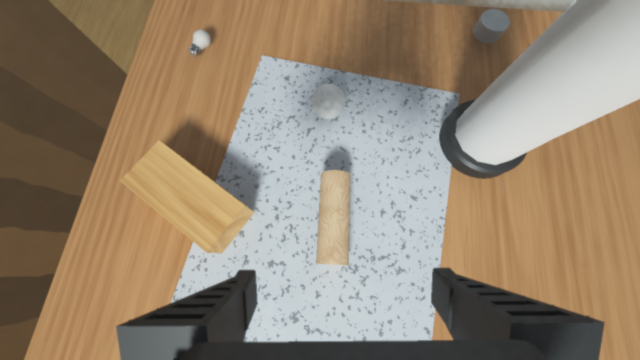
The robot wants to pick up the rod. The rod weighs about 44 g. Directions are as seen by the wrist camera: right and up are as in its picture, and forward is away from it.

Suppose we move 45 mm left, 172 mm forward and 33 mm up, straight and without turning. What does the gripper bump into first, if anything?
The block

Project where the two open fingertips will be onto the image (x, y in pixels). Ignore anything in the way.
(253, 199) and (330, 198)

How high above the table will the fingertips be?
-16 mm
